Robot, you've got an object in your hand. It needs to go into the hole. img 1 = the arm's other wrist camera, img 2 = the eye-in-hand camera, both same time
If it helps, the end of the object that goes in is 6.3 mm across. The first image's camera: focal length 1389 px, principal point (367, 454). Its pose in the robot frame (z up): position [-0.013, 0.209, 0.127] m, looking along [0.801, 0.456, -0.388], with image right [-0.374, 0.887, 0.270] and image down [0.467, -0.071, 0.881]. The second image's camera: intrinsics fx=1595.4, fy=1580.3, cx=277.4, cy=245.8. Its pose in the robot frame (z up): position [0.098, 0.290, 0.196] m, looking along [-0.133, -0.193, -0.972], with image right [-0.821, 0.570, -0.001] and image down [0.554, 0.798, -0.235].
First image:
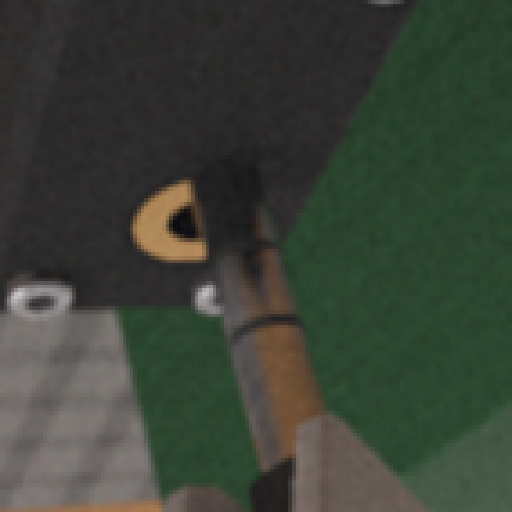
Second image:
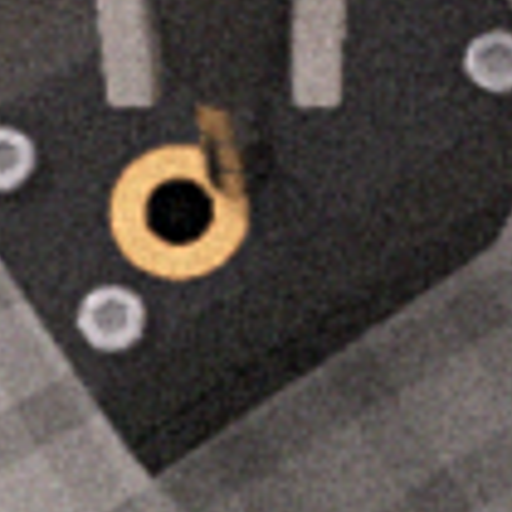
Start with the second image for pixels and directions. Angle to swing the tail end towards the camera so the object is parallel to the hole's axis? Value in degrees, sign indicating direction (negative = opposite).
0.7

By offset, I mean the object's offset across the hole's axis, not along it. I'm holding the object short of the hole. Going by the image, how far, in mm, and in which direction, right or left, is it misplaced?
6 mm, right

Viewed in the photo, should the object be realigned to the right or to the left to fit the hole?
Left

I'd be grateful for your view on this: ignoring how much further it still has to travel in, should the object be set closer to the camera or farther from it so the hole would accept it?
closer
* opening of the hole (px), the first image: (202, 219)
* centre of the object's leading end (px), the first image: (222, 175)
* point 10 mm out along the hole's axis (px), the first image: (227, 312)
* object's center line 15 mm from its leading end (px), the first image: (262, 319)
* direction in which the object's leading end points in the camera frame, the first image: [-0.26, -0.88, 0.40]
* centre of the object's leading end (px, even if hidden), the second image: (238, 169)
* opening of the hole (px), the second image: (179, 211)
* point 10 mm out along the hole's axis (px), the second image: (172, 181)
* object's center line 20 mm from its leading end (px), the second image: (232, 96)
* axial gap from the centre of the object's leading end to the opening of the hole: 0 mm
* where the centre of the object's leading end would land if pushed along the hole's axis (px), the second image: (238, 169)
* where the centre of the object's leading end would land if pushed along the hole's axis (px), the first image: (221, 173)
